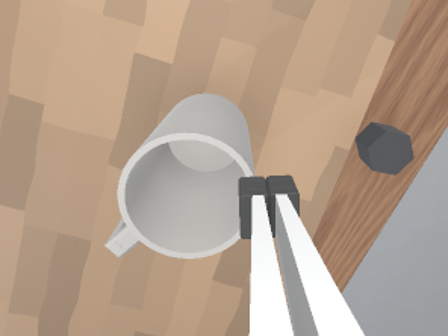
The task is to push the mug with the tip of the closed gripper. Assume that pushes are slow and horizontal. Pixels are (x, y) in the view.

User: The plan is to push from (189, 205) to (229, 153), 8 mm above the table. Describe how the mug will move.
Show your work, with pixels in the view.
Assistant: In the view, it goes mostly up.
The center of mass is at (193, 161). Projected to the push's height, it's at (199, 142).
The push's line passes right of the center of mass.
Pushing up, right of the center of mass, turns it counterclockwise.
Answer: It slides, and turns counterclockwise by about 45° (seen from above).
